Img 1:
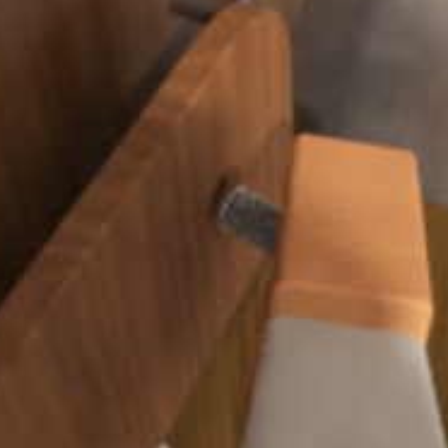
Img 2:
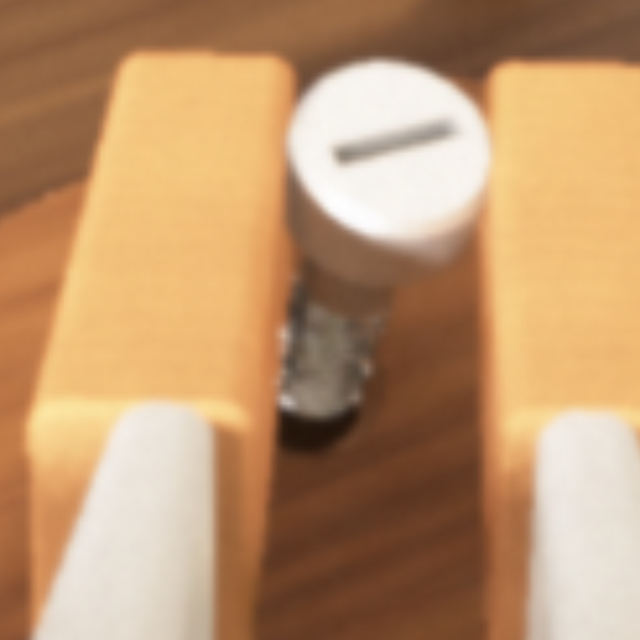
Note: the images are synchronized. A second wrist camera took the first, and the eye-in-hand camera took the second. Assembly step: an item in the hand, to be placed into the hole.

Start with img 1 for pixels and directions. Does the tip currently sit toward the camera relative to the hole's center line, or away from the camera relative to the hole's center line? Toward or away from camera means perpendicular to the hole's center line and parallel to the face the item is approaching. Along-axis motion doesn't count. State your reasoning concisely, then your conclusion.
Img 1: tip at (229, 205), hole at (222, 202)
Img 2: tip at (313, 374), hole at (305, 388)
Let g be the gap along the axis, d the offset away from img 1's camera, and s the offset downward in img 1
s ≈ 0.1 mm
In img 1 it looks 0.9 mm out along the axis: 0.95 g + 0.31 d = 0.9
In img 2 it looks 0.5 mm across the axis (right is positive): 0.58 d + 0.81 s = 0.5
Solving: g = 0.7 mm, d = 0.7 mm
So: Away

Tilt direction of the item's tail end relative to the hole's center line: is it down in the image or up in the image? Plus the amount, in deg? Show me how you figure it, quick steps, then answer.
Tip at (229, 205)
10 mm back along its center line: (297, 245)
If it were straight, that would be at (302, 231)
The difference has a component of 15.4 px down in the image
At about 8.37 px/mm, that's 15.4 / 8.37 = 1.8 mm
Its tail end leans asin(1.8 / 10) = 10° that way, so its tip points up in the image
So: Down, 10°

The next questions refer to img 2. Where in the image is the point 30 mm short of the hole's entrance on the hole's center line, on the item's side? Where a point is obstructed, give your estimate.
(304, 55)

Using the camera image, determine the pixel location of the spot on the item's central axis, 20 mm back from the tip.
(384, 177)

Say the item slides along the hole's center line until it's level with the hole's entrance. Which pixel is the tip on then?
(313, 381)

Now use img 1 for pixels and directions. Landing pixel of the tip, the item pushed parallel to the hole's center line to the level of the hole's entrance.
(224, 203)

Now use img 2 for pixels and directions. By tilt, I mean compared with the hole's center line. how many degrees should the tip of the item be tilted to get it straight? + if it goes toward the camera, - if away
+2°
